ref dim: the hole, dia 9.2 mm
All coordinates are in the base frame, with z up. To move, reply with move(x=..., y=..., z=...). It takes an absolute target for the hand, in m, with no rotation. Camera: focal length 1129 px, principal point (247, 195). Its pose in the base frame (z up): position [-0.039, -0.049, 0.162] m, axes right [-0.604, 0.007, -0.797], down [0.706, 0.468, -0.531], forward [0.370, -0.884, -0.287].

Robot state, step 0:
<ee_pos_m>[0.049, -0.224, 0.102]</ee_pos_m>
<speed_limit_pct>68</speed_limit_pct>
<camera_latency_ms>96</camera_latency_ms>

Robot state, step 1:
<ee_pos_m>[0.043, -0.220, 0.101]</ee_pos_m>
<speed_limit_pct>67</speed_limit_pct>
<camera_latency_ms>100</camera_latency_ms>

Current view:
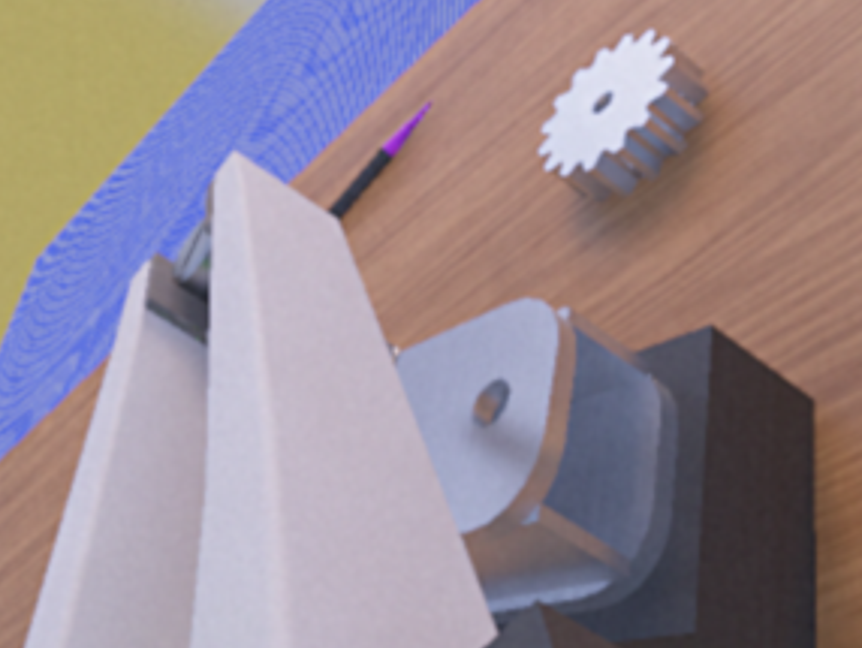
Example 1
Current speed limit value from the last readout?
67%
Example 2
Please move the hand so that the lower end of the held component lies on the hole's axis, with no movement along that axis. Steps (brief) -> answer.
Now at [0.043, -0.220, 0.101]
Move by [-0.011, 0.013, 0.000]
x: 0.043 - 0.011 = 0.032
y: -0.220 + 0.013 = -0.207
z: 0.101 + 0.000 = 0.101
=> move(x=0.032, y=-0.207, z=0.101)
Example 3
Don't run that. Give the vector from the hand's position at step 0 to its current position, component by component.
[-0.006, 0.004, -0.001]
